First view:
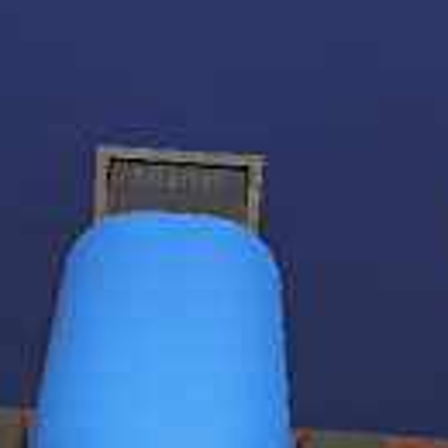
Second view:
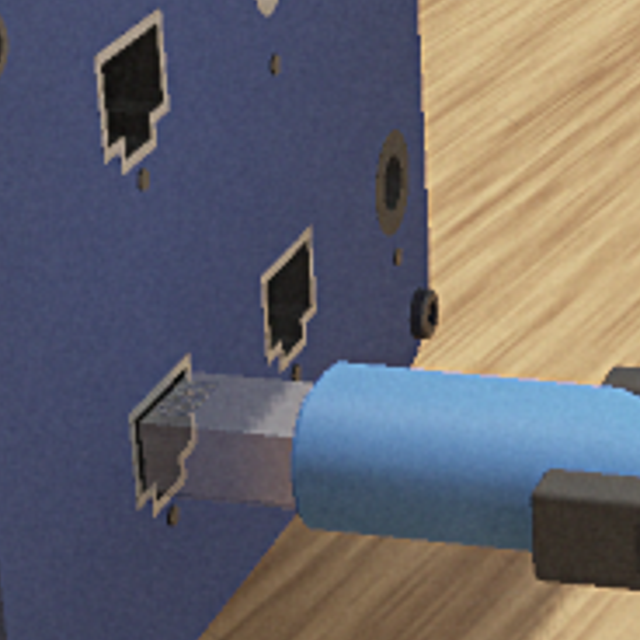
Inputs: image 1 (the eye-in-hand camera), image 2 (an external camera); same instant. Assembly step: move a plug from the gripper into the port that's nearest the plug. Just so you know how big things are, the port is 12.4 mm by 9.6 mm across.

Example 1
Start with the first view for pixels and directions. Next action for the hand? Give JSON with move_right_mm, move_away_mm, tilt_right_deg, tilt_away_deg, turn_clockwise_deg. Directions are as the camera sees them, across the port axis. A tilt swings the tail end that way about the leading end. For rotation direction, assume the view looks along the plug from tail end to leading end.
{"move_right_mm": 0.0, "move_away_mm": 0.1, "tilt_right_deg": 0, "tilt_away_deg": 0, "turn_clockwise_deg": 0}
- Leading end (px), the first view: (176, 199)
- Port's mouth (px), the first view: (176, 199)
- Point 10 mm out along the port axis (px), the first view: (173, 254)
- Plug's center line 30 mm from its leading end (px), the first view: (164, 394)
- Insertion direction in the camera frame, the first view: [0.07, -0.46, 0.89]
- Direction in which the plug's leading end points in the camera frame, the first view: [0.07, -0.46, 0.89]
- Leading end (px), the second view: (165, 429)
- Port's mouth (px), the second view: (163, 430)
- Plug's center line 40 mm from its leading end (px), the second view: (588, 470)
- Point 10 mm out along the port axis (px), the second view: (267, 440)
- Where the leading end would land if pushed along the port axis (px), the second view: (163, 429)
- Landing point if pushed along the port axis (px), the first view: (176, 198)
